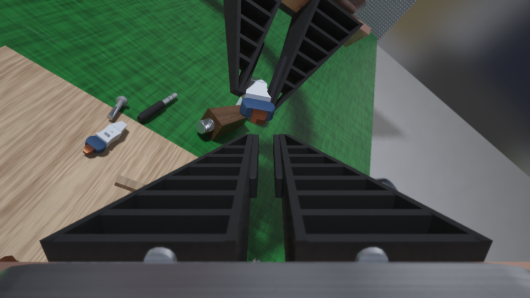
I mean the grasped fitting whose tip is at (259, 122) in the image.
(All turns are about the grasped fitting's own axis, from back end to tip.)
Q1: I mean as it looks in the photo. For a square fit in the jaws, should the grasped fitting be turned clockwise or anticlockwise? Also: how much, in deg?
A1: clockwise, 18.2°
